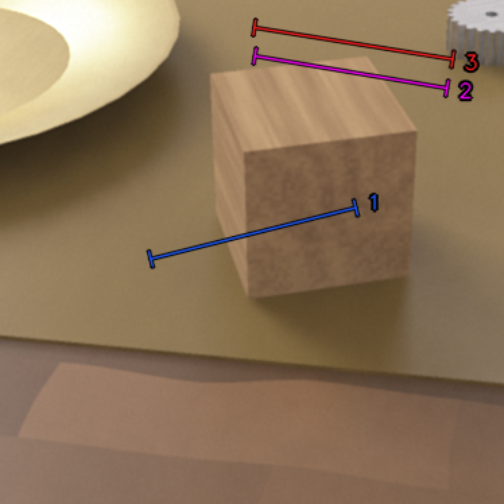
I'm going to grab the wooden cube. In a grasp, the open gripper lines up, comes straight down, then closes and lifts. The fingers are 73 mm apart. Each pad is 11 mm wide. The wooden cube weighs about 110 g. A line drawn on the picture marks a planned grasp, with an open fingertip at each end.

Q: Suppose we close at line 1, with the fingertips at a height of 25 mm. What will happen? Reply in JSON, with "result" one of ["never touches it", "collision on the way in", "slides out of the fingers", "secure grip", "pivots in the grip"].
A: {"result": "collision on the way in"}
